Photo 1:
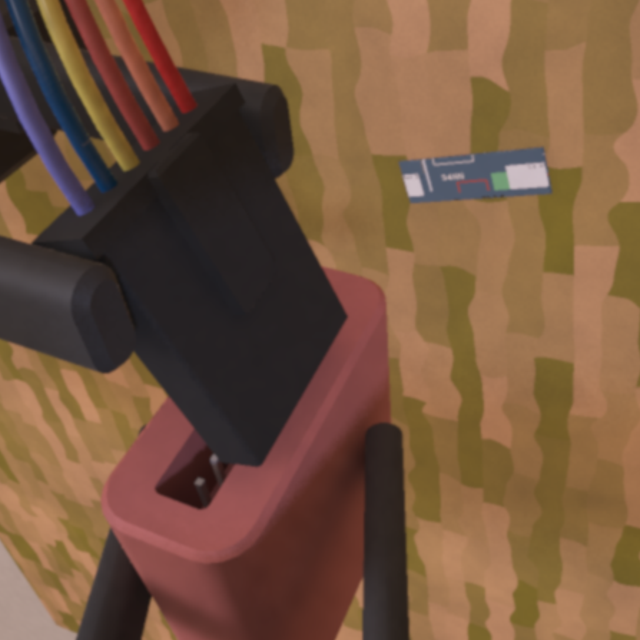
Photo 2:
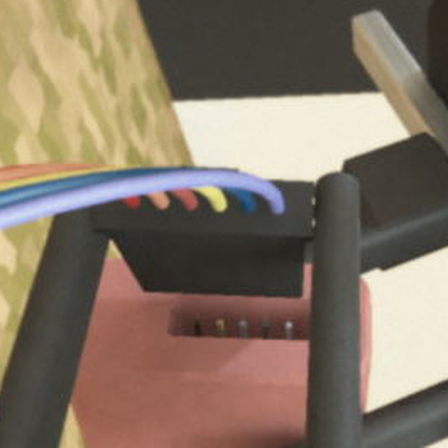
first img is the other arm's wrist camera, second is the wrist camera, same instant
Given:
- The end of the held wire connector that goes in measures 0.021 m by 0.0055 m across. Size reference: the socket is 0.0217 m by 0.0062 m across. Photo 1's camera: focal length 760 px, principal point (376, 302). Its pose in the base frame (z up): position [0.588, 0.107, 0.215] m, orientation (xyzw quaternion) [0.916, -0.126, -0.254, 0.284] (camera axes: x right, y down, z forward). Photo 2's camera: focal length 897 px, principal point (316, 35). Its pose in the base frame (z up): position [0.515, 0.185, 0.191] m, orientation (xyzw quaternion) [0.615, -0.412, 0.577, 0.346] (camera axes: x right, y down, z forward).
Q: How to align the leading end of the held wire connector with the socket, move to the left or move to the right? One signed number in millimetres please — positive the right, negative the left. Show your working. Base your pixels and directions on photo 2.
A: Leading end at (224, 274), socket at (254, 317)
Gap along the axis ≈ 2.3 mm
Pushed straight in, it lands at (225, 284)
Its miss has a component of 26.6 px to the left
Scale that way ≈ 7.66 px/mm
Offset = 26.6 / 7.66 = 3.5 mm
Answer: 3.5
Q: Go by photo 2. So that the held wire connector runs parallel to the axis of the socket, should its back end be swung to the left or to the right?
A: right
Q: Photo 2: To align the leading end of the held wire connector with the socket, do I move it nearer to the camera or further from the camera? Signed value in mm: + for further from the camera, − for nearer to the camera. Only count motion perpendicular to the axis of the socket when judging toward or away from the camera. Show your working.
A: Photo 2: leading end at (224, 274), socket at (254, 317)
Photo 1: leading end at (288, 385), socket at (234, 416)
Let g be the gap along the axis, d the offset away from photo 2's camera, and s the offset to the right in photo 2
s ≈ -3.5 mm
In photo 2 it looks 5.6 mm out along the axis: 0.53 g + 0.85 d + 0.02 s = 5.6
In photo 1 it looks 1.4 mm out along the axis: 0.61 g - 0.44 d - 0.66 s = 1.4
Solving: g = 2.3 mm, d = 5.2 mm
Answer: -5.2
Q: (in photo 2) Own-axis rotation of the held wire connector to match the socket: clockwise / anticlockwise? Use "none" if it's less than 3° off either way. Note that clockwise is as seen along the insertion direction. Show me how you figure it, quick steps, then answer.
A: Across its leading end, its midline runs from (144, 271) to (304, 278)
Matched to the socket, that would run from (144, 271) to (304, 278)
So it's rolled about 0°
Answer: none
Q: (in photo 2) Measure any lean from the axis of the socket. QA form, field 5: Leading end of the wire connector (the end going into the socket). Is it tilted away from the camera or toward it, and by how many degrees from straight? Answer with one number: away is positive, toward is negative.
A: 20°
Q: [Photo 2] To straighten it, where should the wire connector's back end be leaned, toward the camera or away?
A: It should be leaned away from the camera.
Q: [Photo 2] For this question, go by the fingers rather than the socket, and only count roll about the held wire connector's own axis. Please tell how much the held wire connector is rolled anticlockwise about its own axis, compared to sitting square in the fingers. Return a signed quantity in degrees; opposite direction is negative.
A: -1
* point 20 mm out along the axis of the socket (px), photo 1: (194, 280)
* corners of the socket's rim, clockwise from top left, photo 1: (257, 336), (305, 351), (205, 512), (151, 491)
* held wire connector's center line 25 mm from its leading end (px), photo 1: (165, 192)
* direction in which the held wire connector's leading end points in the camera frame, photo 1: [0.36, 0.73, 0.58]
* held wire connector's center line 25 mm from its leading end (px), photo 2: (208, 215)
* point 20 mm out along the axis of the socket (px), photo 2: (249, 220)
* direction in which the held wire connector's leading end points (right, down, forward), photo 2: [-0.02, 0.49, 0.87]
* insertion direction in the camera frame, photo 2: [-0.02, 0.76, 0.65]
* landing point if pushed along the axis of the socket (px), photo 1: (291, 398)
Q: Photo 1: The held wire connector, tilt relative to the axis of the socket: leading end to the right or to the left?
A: right
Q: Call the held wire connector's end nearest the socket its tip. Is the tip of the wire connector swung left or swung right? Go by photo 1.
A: It's swung right.
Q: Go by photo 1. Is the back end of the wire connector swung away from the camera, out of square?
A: Yes
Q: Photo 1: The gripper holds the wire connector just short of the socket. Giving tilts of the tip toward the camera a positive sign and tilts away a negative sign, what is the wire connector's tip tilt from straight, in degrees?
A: +12°
